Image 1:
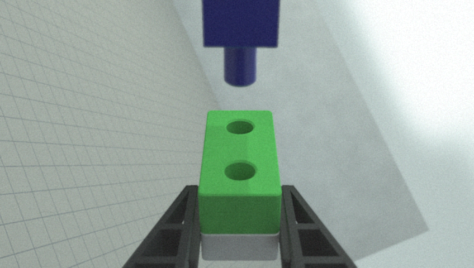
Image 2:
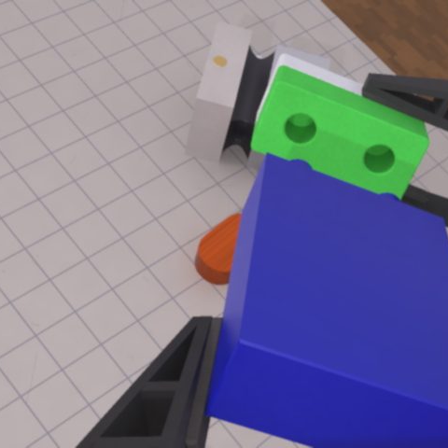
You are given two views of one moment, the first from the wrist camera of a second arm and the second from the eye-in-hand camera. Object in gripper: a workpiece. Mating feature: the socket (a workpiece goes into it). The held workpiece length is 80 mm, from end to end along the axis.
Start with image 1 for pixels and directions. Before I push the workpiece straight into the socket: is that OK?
Yes. It's lined up and straight, so slide it straight in.

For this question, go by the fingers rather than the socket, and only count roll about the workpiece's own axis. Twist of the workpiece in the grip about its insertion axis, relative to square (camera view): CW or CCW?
CW

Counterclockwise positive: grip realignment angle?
+24°

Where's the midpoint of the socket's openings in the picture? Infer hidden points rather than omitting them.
[239, 146]

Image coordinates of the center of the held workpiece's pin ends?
[240, 62]

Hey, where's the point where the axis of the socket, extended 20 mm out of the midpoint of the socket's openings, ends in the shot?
[239, 85]

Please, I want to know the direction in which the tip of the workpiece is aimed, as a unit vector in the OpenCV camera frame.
[-0.01, 0.86, 0.52]

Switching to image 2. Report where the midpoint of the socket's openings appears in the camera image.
[340, 145]

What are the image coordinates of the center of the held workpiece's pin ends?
[342, 189]

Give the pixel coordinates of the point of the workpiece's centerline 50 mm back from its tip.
[347, 308]

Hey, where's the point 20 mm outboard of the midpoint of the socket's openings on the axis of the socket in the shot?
[341, 177]

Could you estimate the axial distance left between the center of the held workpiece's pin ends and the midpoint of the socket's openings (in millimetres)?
26.7 mm

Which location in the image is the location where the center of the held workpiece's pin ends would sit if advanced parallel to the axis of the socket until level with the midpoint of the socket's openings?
[340, 144]

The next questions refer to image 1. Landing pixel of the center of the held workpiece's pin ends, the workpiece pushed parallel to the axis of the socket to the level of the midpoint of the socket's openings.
[240, 146]
